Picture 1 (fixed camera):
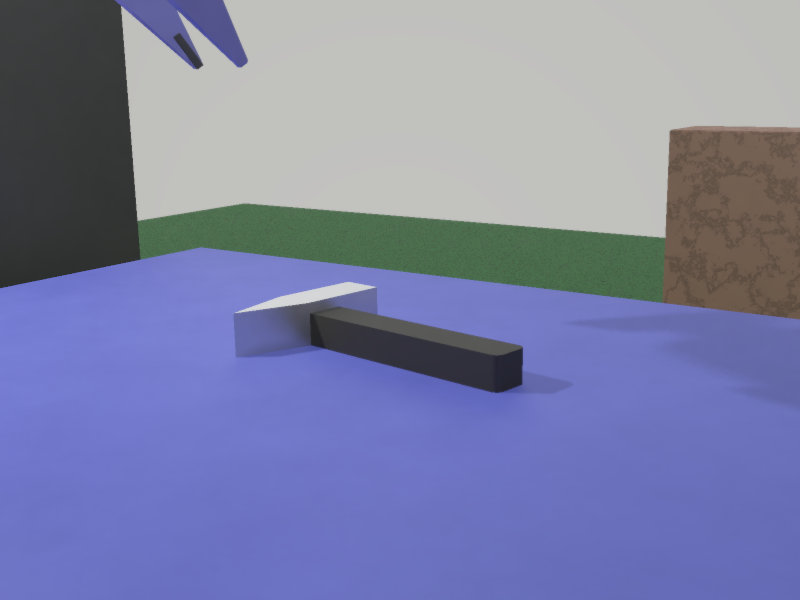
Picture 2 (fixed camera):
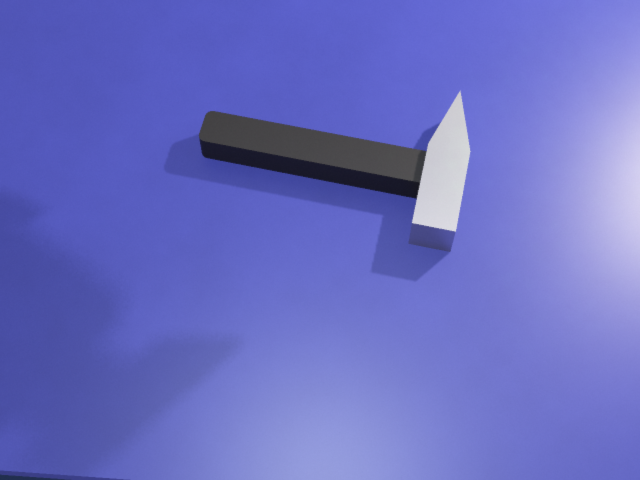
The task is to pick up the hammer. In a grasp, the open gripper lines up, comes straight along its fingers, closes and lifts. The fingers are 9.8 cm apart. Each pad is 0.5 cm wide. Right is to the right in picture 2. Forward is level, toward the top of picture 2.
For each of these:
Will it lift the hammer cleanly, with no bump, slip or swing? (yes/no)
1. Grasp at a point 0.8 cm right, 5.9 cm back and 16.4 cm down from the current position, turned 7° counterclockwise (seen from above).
yes
